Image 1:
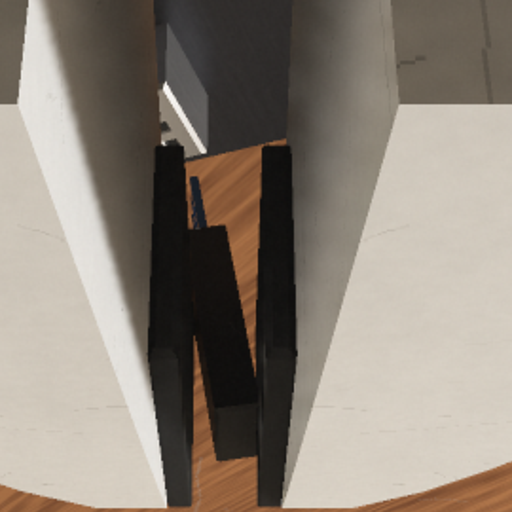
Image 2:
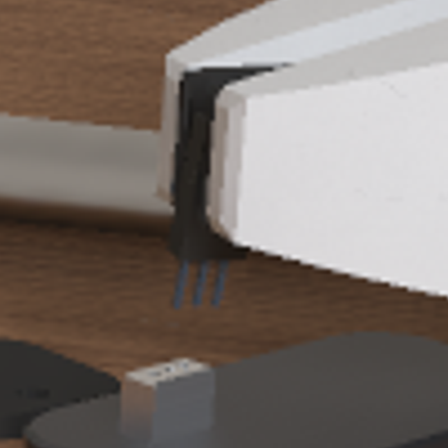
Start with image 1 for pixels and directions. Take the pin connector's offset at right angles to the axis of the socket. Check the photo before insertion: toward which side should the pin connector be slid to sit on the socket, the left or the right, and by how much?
The left, 3.2 mm

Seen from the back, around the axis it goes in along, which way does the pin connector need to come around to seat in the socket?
Counterclockwise

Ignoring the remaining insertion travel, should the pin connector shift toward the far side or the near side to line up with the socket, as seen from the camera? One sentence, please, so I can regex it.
It should shift toward the far side.

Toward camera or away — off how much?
1.1 mm toward the camera.

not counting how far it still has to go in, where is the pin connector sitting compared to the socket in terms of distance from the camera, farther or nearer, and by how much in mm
nearer, 1.1 mm

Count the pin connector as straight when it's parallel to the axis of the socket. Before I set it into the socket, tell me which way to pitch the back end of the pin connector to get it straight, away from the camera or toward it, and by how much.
Away from the camera by 3°

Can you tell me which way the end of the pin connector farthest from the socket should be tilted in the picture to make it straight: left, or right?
Left

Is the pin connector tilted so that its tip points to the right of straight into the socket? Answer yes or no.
no

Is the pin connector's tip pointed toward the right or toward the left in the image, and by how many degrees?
Toward the left, 9°
